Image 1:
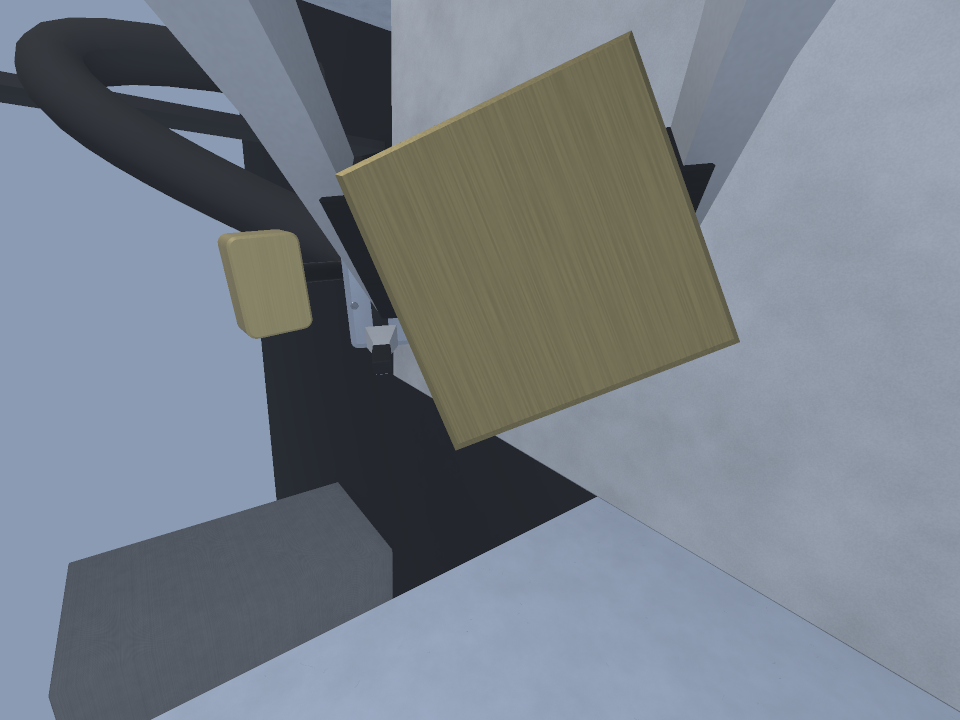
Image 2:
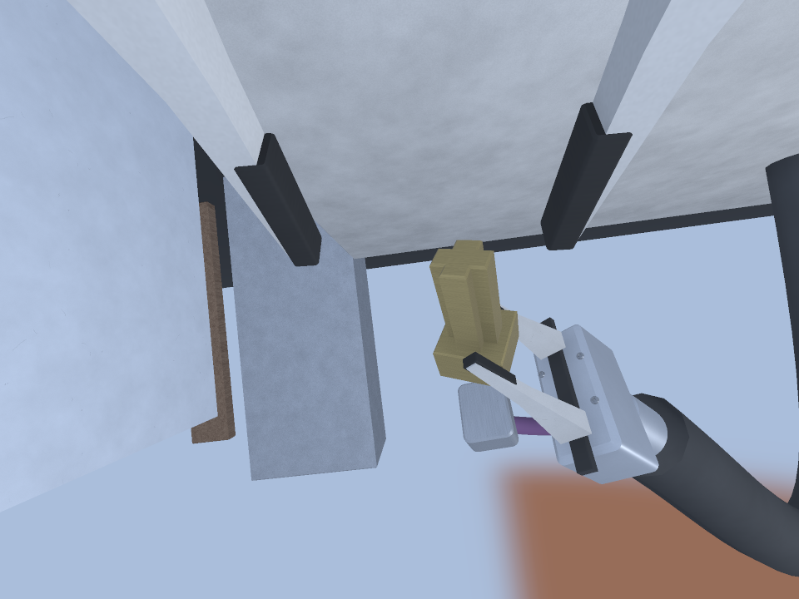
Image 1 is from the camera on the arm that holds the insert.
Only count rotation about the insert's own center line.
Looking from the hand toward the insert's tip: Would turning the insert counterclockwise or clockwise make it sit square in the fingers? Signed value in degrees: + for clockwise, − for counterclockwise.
+19.0
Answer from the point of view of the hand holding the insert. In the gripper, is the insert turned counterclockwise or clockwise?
counterclockwise
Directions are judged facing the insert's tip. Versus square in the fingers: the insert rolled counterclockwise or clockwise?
clockwise
